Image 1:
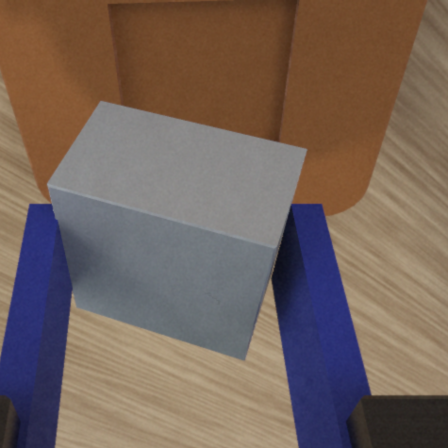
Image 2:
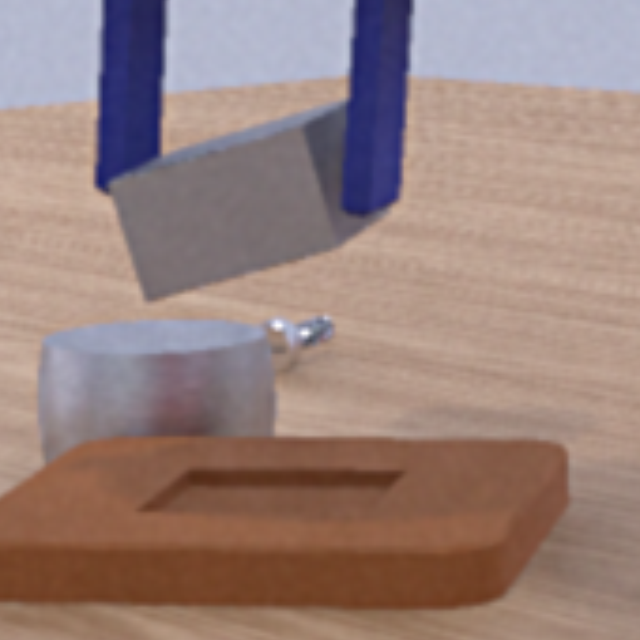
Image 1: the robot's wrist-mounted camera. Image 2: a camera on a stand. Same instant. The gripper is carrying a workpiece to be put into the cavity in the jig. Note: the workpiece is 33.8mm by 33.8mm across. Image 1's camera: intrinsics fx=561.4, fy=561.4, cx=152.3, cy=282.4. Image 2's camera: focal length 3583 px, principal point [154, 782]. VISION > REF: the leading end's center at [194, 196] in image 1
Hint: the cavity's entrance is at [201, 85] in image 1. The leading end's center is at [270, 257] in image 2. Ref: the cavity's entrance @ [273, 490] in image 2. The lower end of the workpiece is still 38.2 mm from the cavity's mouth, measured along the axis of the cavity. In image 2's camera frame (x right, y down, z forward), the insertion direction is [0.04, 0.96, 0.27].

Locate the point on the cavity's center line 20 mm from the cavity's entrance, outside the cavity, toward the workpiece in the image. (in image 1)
[198, 143]
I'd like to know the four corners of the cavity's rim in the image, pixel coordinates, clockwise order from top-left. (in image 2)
[133, 512], [189, 468], [408, 470], [364, 515]
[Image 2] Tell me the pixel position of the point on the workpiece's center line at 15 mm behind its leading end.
[243, 169]
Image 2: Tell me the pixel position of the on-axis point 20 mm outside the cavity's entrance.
[270, 371]
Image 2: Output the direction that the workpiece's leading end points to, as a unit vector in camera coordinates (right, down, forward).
[0.30, 0.93, 0.22]
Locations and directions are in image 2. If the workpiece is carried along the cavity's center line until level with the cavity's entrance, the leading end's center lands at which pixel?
[277, 487]
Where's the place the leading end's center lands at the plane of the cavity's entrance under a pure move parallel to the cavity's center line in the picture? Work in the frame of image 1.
[202, 75]
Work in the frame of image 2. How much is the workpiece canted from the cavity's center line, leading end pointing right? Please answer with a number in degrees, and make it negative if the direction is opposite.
15
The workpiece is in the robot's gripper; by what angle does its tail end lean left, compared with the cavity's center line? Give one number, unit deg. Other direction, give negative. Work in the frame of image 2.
15
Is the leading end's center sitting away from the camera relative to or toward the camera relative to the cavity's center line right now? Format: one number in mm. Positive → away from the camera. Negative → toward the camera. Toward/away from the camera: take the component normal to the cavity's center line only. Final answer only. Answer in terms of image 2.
2.5
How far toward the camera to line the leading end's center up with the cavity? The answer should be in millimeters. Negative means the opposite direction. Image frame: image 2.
2.5
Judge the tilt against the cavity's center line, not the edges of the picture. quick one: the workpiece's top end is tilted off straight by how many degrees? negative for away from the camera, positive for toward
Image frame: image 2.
-2°
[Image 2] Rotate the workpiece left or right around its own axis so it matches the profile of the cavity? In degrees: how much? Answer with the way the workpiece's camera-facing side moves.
4° right
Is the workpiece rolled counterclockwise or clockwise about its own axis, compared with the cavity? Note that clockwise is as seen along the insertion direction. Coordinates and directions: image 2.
Clockwise
